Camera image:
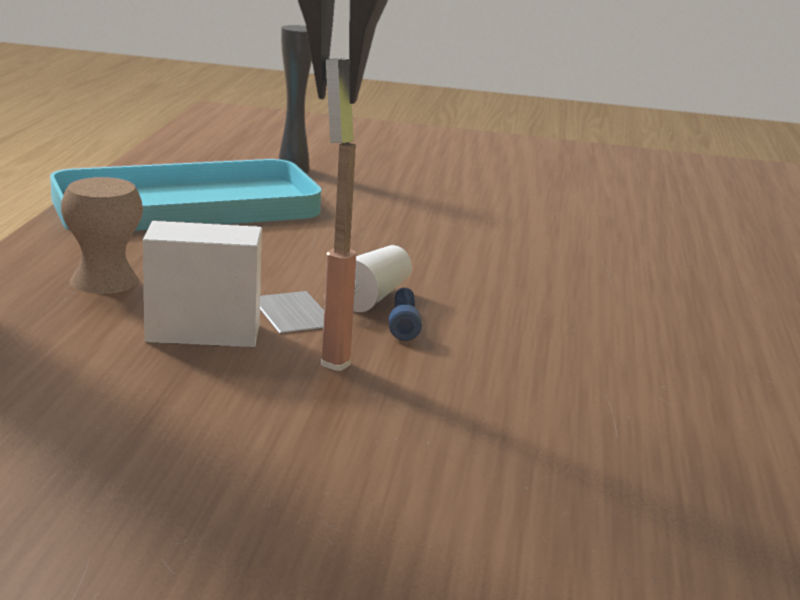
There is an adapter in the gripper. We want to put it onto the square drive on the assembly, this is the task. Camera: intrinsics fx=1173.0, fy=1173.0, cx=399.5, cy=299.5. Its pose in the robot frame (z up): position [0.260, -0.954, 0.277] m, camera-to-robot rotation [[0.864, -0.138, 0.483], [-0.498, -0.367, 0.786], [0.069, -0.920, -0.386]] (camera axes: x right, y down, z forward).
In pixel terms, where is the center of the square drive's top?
(347, 144)
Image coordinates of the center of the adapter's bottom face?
(341, 141)
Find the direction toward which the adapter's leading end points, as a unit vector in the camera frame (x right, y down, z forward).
[0.04, 0.96, 0.27]
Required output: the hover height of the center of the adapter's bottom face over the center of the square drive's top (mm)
1.1
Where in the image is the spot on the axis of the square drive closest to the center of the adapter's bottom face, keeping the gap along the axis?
(347, 142)
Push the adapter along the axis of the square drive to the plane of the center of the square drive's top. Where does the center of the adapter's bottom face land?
(341, 143)
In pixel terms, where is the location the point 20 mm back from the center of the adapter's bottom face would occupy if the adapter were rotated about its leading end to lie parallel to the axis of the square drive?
(343, 101)
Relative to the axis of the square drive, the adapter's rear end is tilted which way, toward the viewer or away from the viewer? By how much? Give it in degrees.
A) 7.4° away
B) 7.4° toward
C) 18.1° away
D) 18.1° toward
A
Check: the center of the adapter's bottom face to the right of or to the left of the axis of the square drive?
left
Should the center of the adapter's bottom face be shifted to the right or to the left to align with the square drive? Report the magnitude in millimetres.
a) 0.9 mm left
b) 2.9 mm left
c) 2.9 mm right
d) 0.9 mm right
c
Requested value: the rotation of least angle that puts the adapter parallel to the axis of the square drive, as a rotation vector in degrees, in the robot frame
[9, 2, 0]
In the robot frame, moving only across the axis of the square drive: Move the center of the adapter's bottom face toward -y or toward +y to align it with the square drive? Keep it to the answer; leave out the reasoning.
-y
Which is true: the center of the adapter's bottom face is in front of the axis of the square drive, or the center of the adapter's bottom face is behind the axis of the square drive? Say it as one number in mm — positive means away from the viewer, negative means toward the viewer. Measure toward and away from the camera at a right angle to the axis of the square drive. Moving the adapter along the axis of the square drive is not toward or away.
0.7
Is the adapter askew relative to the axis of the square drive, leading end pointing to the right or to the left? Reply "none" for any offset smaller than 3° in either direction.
right
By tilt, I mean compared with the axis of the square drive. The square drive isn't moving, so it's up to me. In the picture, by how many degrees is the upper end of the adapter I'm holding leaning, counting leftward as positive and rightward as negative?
5.8°
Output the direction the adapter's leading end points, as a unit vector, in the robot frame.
[0.03, -0.16, -0.99]
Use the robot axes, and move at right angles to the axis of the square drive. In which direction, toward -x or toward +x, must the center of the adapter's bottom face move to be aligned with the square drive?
+x
